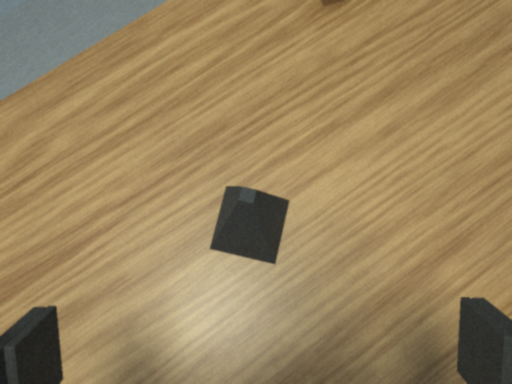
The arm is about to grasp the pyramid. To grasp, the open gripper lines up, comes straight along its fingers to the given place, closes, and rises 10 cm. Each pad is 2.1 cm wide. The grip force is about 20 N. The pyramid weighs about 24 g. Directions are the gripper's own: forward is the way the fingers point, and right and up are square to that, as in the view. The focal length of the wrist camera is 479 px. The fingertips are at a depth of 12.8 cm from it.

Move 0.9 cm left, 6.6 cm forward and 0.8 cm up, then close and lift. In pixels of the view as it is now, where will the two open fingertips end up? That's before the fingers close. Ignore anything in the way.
(101, 247) and (367, 241)

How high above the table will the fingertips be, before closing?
5.1 cm

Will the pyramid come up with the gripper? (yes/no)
no

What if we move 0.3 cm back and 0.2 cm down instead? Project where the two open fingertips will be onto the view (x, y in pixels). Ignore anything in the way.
(56, 355) and (462, 346)

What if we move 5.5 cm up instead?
(41, 133) and (468, 124)

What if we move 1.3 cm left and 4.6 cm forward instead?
(75, 283) and (368, 277)
